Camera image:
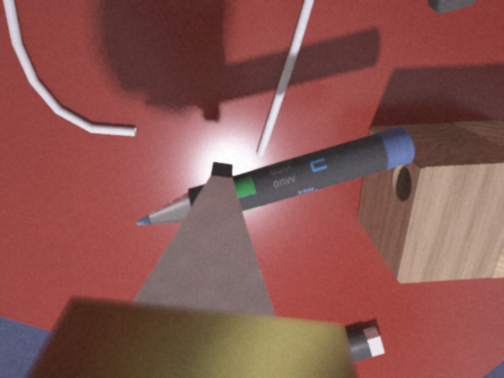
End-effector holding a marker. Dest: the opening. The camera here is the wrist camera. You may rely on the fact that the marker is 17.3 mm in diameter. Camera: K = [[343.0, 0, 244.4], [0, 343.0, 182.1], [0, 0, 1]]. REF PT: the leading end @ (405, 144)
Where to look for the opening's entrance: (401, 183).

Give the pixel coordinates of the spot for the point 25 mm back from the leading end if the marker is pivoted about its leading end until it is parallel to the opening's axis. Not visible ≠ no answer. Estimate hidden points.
(351, 147)
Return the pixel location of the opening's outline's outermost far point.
(393, 182)
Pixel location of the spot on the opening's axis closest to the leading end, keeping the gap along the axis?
(383, 184)
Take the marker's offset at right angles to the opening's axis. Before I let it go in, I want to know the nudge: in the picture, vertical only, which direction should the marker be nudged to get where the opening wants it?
Down
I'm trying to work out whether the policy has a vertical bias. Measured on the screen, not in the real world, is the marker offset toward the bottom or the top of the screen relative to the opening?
Top
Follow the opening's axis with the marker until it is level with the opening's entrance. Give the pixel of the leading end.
(426, 143)
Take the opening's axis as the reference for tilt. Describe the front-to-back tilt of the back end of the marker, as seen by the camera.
Leaning away from the camera
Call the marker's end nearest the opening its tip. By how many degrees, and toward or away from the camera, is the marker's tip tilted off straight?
2 degrees, toward the camera.
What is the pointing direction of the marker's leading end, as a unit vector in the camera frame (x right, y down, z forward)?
[0.96, -0.28, 0.00]
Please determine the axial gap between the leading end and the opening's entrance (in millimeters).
10.0
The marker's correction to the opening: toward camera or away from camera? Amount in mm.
Away from camera, 24.6 mm.
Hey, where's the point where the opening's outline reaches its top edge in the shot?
(400, 165)
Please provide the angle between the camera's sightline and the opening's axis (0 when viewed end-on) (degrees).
63
